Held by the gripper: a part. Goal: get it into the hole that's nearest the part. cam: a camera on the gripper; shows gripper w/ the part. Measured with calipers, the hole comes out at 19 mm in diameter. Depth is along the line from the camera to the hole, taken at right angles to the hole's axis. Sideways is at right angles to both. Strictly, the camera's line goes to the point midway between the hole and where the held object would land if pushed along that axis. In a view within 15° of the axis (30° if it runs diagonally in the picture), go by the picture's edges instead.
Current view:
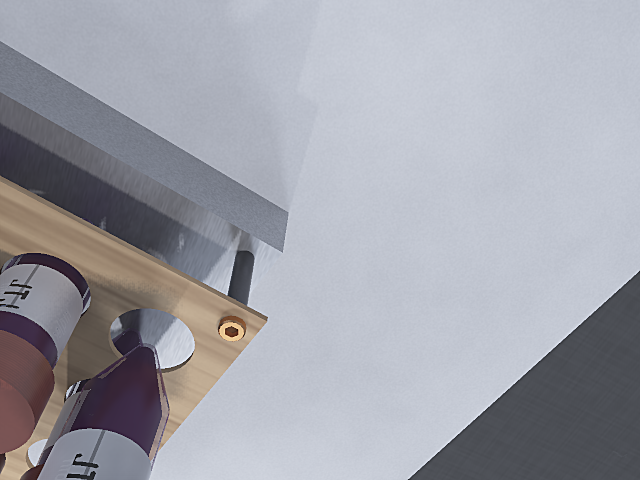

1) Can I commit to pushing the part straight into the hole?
Yes. It's lined up and straight, so guide it straight in.
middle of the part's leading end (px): (146, 350)
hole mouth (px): (151, 342)
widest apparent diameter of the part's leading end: 20 px
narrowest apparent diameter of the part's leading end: 15 px
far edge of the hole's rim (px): (141, 371)
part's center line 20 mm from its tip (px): (118, 421)
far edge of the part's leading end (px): (144, 357)
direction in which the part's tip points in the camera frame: [0.04, -0.53, 0.85]
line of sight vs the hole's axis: 44 deg
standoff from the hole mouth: 2.9 mm
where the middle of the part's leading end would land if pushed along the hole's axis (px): (149, 341)
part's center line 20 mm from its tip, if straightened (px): (122, 422)
